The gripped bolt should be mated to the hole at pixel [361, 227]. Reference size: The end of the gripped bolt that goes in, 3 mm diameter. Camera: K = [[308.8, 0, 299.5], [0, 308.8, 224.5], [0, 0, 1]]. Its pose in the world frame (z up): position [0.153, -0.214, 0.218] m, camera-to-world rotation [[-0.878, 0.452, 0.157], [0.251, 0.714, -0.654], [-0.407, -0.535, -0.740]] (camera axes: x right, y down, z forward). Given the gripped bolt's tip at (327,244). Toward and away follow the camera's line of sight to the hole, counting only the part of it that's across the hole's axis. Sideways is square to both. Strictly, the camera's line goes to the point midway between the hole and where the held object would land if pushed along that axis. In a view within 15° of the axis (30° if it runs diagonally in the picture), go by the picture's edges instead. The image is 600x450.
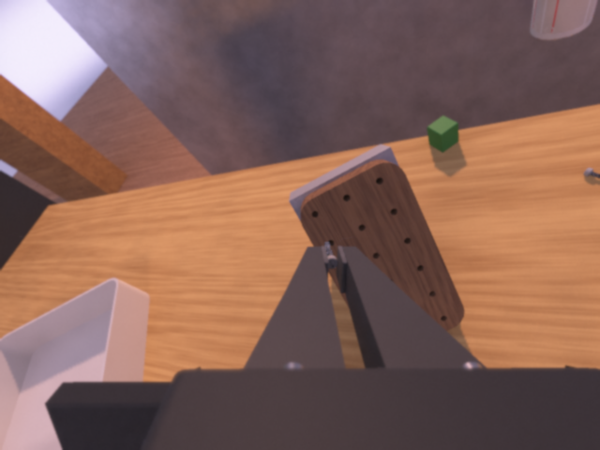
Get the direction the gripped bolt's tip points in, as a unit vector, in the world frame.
[0.00, -0.87, -0.50]
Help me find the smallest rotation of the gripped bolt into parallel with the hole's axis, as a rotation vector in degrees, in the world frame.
[3, 0, 0]
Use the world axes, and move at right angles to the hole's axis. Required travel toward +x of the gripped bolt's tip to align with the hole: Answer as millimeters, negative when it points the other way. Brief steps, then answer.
Move to the right ≈ 20.0 mm, along [-0.99, 0.07, -0.10]
Move away from the viewer ≈ 2.4 mm, along [0.12, 0.54, -0.83]
x: 20.0 × -0.99 + 2.4 × 0.12 = -19.5 mm
Answer: -19.5
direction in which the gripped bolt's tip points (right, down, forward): [-0.02, -0.35, 0.94]
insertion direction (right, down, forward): [0.01, -0.31, 0.95]
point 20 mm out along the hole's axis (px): (369,241)
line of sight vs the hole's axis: 21 degrees
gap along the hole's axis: 11.2 mm
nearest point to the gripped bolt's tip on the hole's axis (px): (365,234)
